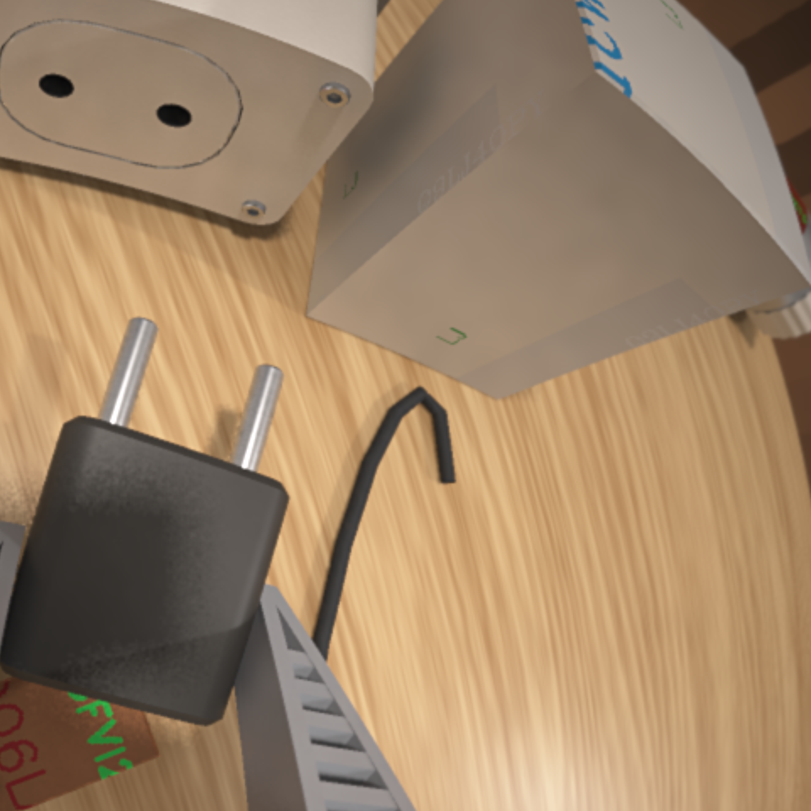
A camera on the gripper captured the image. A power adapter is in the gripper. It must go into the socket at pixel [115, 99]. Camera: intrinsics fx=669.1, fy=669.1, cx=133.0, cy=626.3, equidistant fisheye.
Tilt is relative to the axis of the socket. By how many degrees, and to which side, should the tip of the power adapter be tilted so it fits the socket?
4° to the left

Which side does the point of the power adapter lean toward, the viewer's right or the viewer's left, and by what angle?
The viewer's right, 4°

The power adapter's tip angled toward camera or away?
toward

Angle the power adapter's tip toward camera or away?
away

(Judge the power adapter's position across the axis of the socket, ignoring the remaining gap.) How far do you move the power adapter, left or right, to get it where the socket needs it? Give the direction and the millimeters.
22.5 mm left

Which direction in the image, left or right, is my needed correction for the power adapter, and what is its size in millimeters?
Left, 22.5 mm

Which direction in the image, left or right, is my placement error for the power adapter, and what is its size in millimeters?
Right, 22.5 mm

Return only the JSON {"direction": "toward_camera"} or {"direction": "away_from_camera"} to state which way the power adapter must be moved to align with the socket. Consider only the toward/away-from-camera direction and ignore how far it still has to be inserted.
{"direction": "toward_camera"}

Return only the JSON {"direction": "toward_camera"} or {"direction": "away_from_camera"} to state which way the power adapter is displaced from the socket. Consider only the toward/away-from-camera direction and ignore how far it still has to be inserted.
{"direction": "away_from_camera"}
